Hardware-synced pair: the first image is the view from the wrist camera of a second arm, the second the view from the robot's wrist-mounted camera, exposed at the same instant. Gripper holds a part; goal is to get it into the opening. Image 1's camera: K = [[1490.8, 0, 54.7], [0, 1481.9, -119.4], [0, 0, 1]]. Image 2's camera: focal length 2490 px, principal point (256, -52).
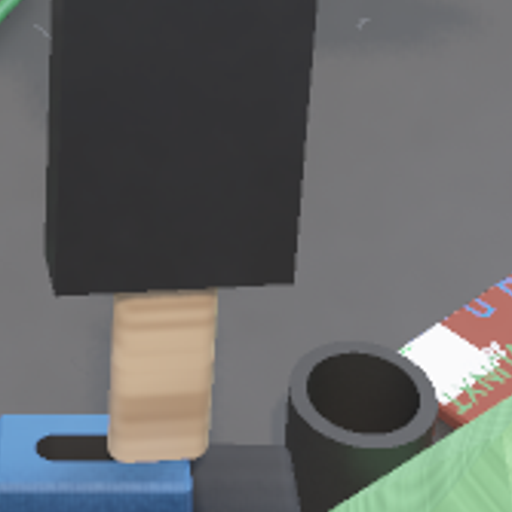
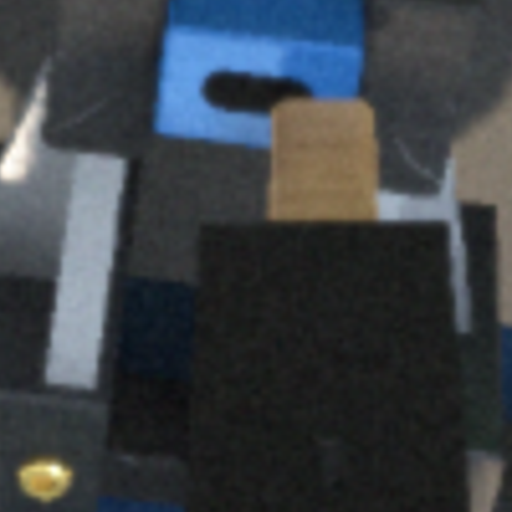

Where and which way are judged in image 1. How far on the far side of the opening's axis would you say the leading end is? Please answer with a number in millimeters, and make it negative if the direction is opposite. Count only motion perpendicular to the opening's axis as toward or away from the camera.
-1
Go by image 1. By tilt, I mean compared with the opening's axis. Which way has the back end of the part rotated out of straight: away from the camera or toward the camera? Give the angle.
Toward the camera, 4°
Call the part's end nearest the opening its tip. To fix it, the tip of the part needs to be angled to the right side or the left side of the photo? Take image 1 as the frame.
It needs to be angled to the right side.
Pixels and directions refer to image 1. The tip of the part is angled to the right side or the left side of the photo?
It is angled to the left side.
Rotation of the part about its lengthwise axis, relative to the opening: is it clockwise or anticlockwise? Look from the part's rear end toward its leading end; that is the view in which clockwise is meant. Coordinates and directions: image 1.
anticlockwise
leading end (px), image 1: (157, 449)
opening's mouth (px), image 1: (90, 447)
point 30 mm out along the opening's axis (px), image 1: (89, 47)
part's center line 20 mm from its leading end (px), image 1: (171, 196)
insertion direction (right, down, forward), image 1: [0.01, 0.98, 0.21]
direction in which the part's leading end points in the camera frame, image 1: [-0.03, 0.96, 0.29]
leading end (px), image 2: (322, 113)
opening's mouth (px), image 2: (257, 94)
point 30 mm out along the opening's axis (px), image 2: (237, 370)
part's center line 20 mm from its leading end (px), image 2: (325, 309)
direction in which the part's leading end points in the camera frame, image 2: [0.01, -0.57, 0.82]
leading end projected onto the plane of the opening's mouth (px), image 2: (322, 110)
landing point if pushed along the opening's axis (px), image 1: (157, 452)
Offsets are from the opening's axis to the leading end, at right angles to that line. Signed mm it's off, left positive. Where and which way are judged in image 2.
-5 mm
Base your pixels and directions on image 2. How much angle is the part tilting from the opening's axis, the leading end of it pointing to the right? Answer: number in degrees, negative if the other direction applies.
-2
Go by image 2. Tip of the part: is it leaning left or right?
Left.
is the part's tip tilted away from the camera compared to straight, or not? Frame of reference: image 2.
no
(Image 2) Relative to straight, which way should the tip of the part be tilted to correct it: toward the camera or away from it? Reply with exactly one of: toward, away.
away
